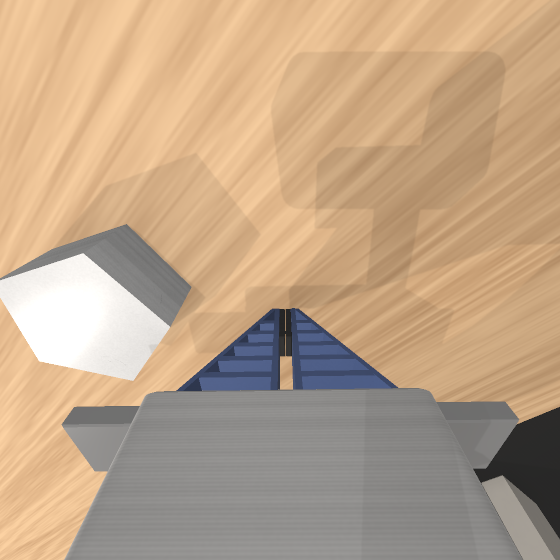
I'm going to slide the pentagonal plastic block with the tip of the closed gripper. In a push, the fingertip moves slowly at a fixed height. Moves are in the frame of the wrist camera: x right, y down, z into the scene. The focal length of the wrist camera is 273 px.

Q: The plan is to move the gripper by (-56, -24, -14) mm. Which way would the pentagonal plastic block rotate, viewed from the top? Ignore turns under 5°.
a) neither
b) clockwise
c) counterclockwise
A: c

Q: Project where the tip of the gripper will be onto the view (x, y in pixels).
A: (149, 263)

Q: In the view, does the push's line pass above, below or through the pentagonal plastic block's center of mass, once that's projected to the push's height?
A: Above it

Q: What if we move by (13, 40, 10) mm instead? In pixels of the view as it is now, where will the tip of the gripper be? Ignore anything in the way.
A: (310, 395)

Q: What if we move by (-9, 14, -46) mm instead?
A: (255, 387)

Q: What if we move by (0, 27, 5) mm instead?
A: (285, 372)
